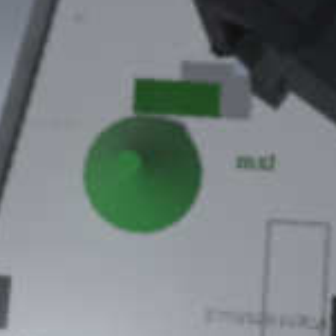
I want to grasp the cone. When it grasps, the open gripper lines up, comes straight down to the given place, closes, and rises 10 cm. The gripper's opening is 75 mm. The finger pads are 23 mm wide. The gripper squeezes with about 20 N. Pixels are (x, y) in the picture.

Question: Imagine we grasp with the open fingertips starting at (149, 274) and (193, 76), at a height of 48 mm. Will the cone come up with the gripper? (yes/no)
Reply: no
